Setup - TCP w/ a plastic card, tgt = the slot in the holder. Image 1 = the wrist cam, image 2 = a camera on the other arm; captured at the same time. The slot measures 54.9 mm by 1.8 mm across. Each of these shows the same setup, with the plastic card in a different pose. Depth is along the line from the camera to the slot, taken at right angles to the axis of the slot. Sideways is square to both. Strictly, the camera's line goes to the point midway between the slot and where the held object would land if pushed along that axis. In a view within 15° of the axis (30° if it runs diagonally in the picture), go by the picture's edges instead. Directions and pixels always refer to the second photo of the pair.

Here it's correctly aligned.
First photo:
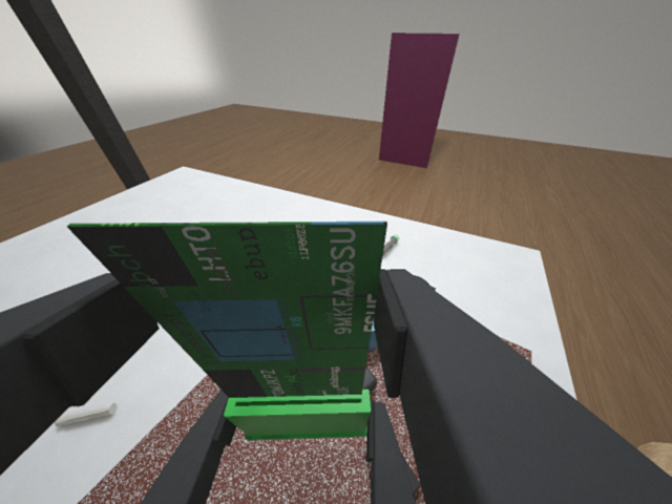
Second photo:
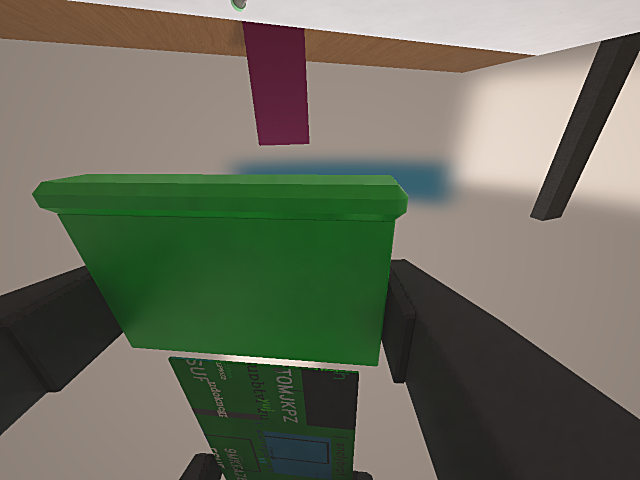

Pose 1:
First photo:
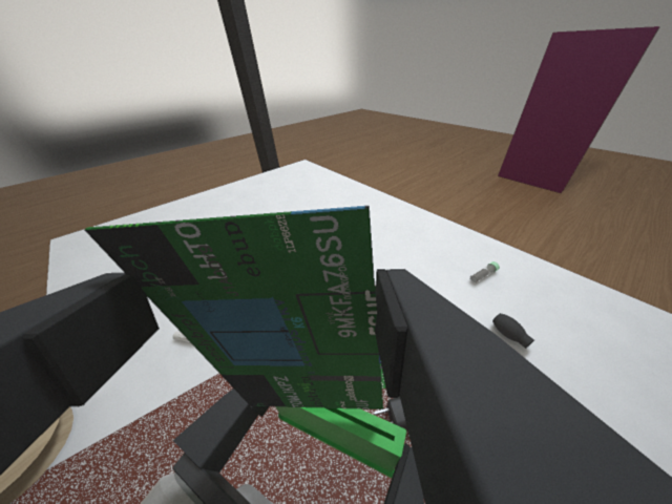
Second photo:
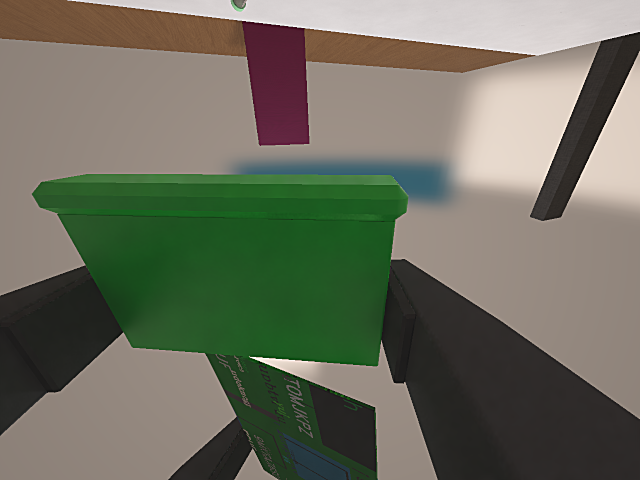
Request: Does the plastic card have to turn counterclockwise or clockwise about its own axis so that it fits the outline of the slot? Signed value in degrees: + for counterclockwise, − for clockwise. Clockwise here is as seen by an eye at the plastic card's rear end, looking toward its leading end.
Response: -19
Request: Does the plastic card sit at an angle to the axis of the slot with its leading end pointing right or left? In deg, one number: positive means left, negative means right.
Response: 5
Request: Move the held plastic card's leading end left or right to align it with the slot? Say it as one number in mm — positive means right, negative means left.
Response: -2
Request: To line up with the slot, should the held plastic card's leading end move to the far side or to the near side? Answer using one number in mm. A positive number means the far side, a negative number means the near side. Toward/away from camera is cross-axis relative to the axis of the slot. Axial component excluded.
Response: 5
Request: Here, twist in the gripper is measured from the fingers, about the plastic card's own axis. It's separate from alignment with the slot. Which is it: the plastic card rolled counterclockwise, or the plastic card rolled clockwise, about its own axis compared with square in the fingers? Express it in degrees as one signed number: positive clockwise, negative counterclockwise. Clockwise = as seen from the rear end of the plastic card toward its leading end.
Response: 5

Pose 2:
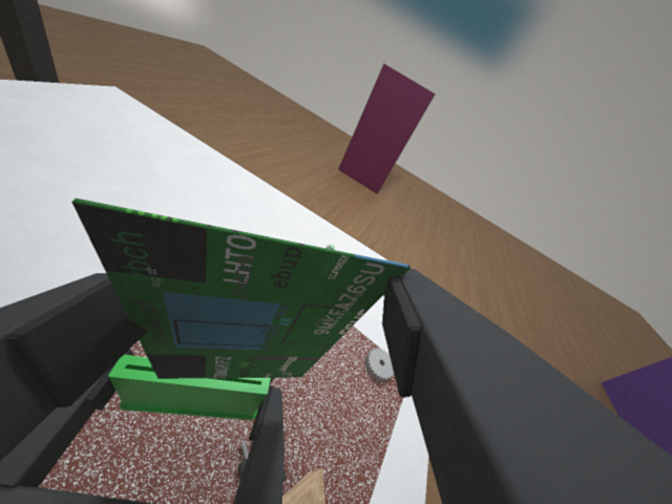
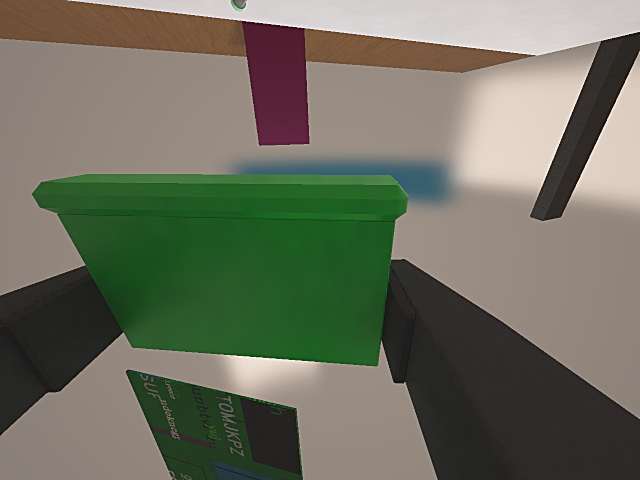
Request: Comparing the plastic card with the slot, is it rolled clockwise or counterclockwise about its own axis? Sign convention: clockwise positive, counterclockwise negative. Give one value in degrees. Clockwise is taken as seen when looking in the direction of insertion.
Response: -7
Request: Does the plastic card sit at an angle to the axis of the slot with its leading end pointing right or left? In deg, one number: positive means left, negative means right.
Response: -3
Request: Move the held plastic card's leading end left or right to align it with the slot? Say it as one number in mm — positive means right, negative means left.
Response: 15
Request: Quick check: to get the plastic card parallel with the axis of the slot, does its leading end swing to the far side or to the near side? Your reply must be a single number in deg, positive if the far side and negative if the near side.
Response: -5
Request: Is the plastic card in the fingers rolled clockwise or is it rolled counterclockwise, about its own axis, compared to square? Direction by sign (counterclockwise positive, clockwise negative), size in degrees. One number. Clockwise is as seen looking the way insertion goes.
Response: 5

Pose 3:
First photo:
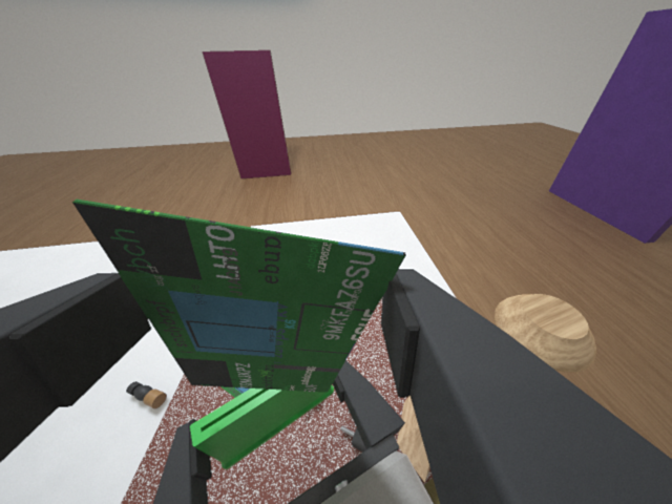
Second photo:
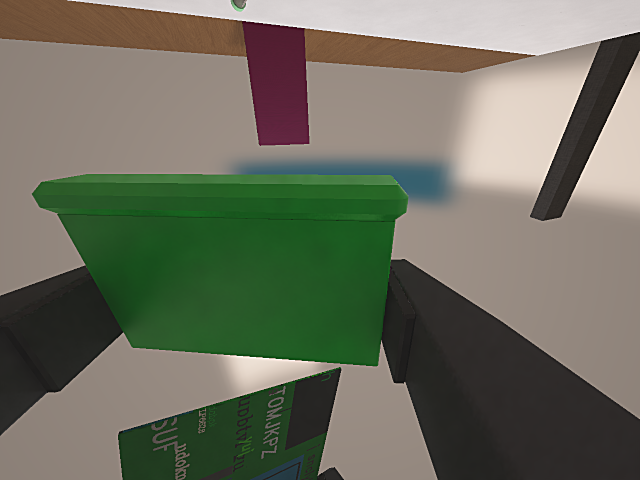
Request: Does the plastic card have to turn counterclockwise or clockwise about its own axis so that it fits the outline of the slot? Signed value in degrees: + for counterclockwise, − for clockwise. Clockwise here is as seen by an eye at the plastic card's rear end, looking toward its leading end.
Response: 32
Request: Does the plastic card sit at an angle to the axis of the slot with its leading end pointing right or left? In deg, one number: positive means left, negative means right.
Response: -14
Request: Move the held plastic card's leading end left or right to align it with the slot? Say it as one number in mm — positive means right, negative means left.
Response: 3
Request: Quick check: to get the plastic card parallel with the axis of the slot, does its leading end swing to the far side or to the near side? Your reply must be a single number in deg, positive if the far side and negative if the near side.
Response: -5
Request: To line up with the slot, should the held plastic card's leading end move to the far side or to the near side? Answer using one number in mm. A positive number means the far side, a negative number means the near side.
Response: 4
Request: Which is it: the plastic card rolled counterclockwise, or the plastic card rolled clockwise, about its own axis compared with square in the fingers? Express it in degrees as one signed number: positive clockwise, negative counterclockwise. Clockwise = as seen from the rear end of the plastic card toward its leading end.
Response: 0
